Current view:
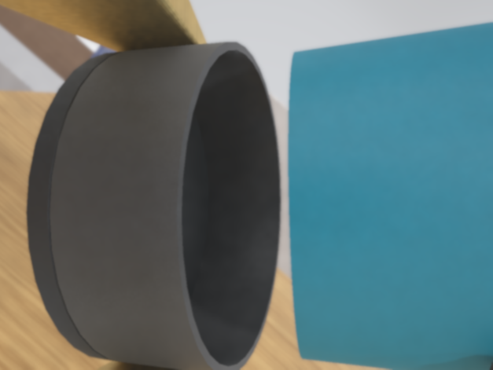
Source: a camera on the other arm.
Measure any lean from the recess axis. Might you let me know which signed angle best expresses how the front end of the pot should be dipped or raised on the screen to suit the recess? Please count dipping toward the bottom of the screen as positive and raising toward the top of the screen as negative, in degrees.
-1.9°

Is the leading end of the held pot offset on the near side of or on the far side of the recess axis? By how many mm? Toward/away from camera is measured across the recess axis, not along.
Far side, 1 mm

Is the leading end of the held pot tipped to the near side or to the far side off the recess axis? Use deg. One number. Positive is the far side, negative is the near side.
-7.2

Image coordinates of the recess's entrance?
(245, 205)

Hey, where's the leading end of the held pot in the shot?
(301, 202)

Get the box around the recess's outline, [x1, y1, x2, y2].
[182, 51, 279, 365]

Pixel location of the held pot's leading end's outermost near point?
(288, 200)

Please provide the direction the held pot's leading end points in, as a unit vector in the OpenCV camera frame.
[-0.98, 0.03, 0.18]

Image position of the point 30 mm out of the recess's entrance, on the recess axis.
(416, 208)

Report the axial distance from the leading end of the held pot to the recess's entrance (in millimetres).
10 mm

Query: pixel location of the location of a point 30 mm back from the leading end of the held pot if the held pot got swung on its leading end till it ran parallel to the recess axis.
(484, 205)

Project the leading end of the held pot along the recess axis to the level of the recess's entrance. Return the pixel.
(246, 202)
